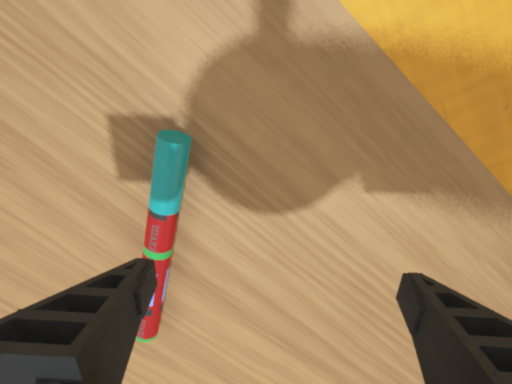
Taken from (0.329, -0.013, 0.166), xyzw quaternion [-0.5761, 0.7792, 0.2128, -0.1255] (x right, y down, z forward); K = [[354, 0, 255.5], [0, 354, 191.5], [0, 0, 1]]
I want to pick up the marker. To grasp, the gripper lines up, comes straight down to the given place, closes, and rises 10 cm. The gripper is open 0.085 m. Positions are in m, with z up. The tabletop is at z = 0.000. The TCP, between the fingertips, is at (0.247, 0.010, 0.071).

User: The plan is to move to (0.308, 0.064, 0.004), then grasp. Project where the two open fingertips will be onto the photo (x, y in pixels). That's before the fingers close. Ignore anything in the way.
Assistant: (40, 102) and (219, 109)

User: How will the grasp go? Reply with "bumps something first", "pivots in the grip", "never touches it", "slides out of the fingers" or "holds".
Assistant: never touches it

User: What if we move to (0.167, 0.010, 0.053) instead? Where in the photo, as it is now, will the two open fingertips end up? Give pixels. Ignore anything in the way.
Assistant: (235, 366) and (408, 377)

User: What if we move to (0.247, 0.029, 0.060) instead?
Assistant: (121, 262) and (339, 274)
